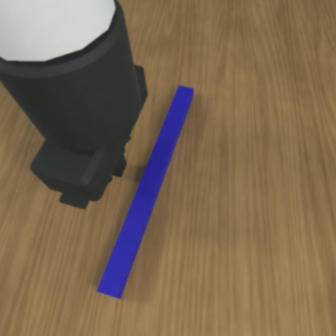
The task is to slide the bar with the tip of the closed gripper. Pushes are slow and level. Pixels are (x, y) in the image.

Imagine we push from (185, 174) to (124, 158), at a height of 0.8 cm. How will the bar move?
It slides, and turns counterclockwise by about 15° (seen from above).
